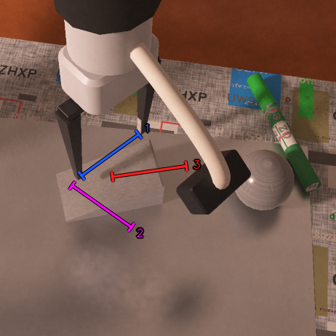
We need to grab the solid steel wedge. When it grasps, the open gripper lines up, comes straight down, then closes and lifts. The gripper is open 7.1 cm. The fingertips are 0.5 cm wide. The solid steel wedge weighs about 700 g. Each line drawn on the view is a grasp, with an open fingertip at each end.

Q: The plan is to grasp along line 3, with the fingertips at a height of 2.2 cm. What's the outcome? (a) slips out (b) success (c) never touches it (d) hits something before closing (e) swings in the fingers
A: a
